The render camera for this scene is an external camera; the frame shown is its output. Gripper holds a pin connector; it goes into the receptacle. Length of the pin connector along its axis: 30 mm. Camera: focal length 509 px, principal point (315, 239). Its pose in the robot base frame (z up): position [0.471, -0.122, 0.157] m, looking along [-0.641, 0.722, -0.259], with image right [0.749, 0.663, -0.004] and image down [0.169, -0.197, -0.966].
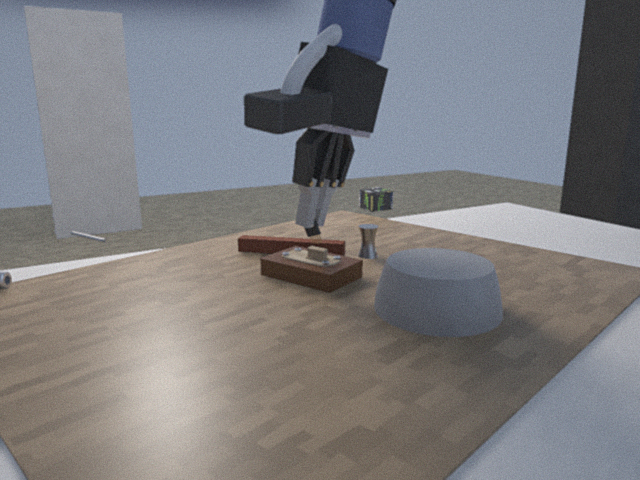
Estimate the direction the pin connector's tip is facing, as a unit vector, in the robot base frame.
[0.28, 0.21, -0.94]
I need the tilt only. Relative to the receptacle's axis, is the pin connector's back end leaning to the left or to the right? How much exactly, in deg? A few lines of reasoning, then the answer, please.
Tip at (317, 243)
10 mm back along its center line: (313, 233)
If it were straight, that would be at (317, 232)
The difference has a component of 3.9 px to the left
At about 1.11 px/mm, that's 3.9 / 1.11 = 3.5 mm
Its back end leans asin(3.5 / 10) = 20° that way, so its tip points to the right
=> 20° left
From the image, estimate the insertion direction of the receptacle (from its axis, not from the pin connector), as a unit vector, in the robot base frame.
[0.00, 0.00, -1.00]
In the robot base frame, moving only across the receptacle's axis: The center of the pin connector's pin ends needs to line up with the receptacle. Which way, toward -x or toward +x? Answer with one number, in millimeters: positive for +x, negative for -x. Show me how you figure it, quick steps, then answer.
Move to the right ≈ -0.1 mm, along [0.75, 0.66, 0.00]
Move further from the camera ≈ 1.7 mm, along [-0.66, 0.75, 0.00]
x: -0.1 × 0.75 + 1.7 × -0.66 = -1.2 mm
=> -1.2
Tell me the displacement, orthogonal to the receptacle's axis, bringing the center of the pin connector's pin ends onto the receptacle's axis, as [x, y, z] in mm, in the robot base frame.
[-1.2, 1.2, 0.0]
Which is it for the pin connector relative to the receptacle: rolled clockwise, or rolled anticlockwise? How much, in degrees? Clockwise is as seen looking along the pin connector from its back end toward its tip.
Unclear from this view: somewhere between 9° clockwise and 30° anticlockwise. A closer look or another angle would help.
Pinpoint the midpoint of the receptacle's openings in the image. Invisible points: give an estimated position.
(317, 248)
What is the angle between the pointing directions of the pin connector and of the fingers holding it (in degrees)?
33
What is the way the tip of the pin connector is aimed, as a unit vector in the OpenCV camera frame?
[0.36, 0.91, 0.21]
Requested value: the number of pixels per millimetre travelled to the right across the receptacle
1.1
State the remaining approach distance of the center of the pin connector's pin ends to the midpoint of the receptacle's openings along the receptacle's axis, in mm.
5.5 mm
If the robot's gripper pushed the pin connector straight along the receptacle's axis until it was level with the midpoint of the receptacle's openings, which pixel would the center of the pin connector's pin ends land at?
(317, 248)
